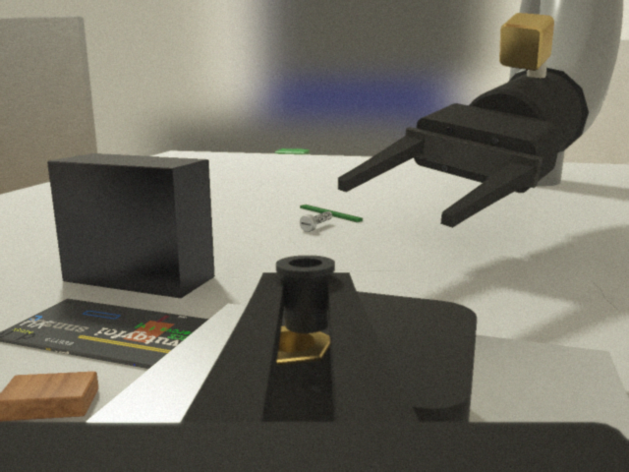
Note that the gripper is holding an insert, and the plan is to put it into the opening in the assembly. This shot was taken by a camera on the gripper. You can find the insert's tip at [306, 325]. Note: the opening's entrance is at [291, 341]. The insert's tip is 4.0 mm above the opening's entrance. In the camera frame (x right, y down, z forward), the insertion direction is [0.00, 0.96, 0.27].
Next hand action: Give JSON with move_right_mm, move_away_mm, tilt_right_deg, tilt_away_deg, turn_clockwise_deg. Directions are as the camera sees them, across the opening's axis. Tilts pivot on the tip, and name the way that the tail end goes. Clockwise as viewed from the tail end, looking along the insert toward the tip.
{"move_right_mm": -4.7, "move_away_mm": -2.4, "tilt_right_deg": 1, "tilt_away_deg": -3, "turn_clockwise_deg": 0}
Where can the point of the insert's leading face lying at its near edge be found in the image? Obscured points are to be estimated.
[306, 333]
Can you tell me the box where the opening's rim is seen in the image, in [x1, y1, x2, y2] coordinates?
[266, 330, 315, 352]
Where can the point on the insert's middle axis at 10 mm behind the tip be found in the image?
[306, 293]
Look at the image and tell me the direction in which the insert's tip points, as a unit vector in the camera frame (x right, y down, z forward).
[0.01, 0.97, 0.23]
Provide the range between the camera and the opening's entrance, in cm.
16.9 cm
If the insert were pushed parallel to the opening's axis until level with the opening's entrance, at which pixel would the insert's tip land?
[306, 337]
